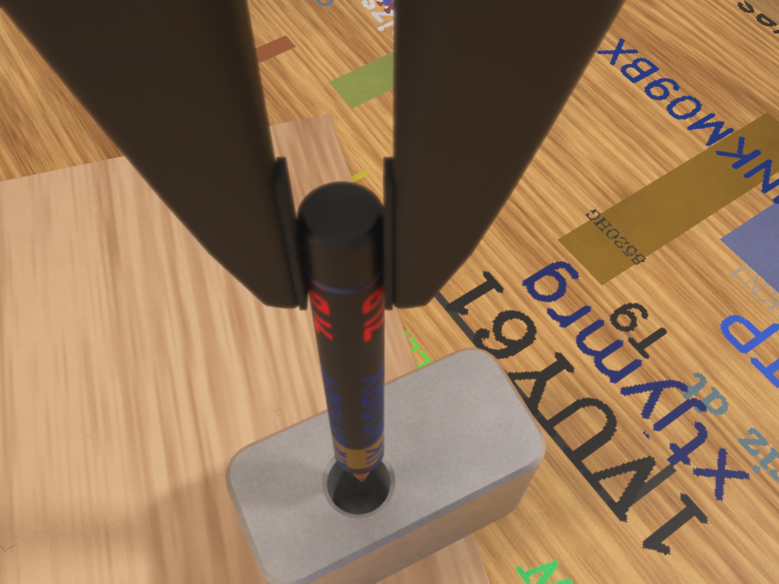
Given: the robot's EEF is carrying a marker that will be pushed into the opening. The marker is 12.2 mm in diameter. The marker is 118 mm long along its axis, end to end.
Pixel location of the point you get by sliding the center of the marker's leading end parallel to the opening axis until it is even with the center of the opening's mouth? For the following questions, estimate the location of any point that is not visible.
(361, 481)
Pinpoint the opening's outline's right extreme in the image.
(390, 477)
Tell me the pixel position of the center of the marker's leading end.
(361, 479)
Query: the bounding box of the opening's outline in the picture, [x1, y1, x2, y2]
[326, 450, 390, 513]
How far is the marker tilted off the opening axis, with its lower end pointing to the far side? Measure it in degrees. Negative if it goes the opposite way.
-0.3
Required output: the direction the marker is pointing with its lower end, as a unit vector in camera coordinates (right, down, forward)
[-0.01, 0.53, 0.85]
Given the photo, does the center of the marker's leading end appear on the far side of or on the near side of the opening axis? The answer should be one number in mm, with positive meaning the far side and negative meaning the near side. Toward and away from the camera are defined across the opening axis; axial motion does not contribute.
0
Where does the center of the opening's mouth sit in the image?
(358, 481)
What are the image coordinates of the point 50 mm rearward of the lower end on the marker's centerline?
(355, 406)
